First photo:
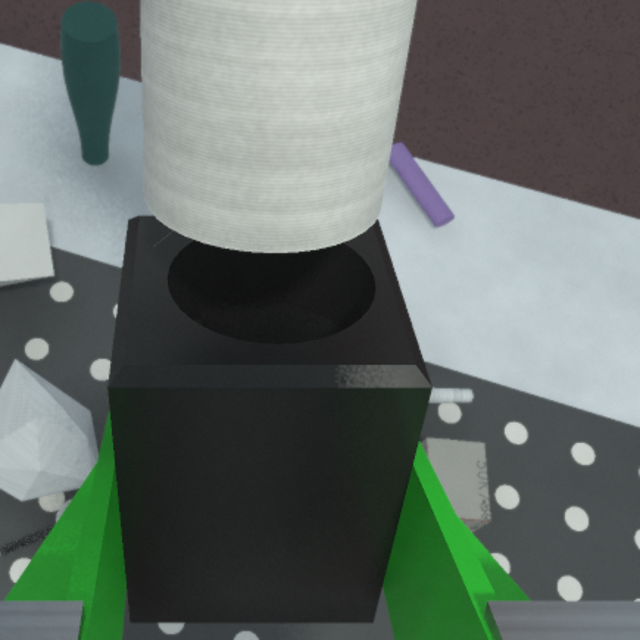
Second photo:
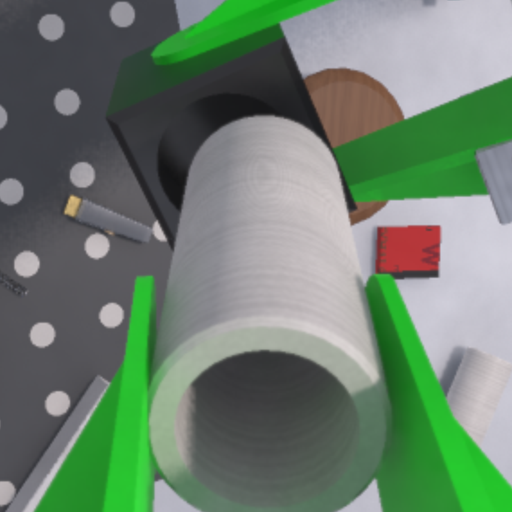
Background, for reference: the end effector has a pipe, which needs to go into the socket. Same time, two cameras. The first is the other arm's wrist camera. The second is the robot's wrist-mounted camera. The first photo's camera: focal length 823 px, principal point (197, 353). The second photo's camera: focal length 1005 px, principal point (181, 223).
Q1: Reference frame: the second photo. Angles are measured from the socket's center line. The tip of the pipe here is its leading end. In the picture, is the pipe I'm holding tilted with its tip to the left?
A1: No
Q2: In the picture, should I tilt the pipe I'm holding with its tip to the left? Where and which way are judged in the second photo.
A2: Yes
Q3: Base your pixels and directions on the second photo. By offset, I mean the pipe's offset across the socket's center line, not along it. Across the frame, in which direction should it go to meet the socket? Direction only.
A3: left
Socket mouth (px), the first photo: (270, 277)
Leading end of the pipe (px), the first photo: (262, 193)
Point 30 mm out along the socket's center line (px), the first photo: (286, 56)
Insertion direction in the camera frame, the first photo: [0.00, 0.76, 0.65]
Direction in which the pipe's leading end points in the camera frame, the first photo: [-0.02, 0.80, 0.60]
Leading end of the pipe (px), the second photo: (263, 190)
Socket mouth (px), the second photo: (227, 162)
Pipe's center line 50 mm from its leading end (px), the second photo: (264, 318)
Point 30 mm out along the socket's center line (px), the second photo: (233, 219)
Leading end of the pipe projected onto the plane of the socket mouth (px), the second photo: (257, 162)
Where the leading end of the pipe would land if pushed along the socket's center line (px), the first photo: (255, 301)
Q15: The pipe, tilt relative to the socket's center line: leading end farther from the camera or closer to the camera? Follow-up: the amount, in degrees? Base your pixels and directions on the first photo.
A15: Closer, 3°
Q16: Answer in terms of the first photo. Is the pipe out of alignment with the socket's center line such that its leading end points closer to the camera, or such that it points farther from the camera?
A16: Closer
